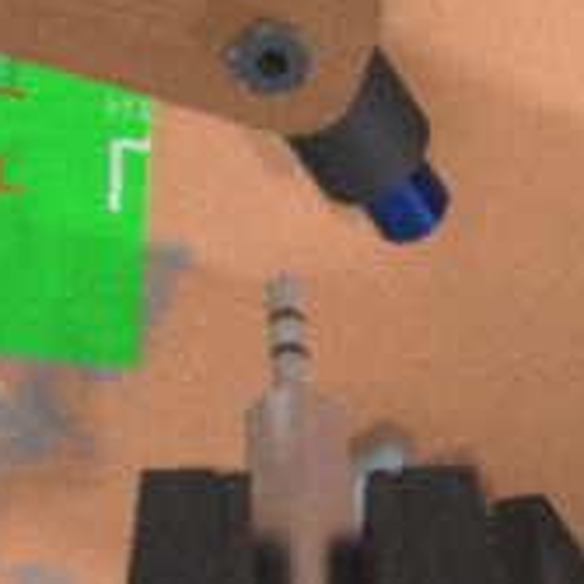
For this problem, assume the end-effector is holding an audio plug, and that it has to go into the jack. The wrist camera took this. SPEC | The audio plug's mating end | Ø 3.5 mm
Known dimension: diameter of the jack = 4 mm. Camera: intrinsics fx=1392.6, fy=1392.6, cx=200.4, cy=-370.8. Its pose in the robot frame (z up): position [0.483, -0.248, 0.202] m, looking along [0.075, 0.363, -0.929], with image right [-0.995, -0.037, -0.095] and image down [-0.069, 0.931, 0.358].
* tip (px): (284, 281)
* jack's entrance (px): (272, 63)
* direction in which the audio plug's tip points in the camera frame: [-0.01, -0.46, 0.89]
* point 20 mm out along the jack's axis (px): (262, 187)
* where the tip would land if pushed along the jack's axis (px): (294, 78)
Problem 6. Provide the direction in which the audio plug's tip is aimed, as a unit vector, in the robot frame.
[0.11, -0.11, -0.99]
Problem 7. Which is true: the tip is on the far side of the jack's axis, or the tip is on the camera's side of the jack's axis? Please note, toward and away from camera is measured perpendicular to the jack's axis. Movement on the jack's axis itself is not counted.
far side
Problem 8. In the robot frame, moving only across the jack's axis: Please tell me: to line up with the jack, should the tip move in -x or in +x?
+x
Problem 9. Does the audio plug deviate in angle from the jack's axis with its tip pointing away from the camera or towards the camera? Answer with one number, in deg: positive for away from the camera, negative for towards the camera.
-6
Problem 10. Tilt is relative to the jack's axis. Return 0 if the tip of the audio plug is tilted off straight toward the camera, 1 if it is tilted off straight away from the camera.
0
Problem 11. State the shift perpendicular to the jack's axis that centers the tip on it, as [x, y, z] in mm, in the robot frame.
[2.7, -1.8, 0.0]
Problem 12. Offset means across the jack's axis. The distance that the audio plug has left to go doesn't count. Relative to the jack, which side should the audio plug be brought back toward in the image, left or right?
Left
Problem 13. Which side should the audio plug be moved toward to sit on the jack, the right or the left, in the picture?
left
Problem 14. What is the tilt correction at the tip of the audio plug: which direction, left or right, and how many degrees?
Right, 6°
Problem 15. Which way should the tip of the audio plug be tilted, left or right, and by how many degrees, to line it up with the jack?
Right, 6 degrees
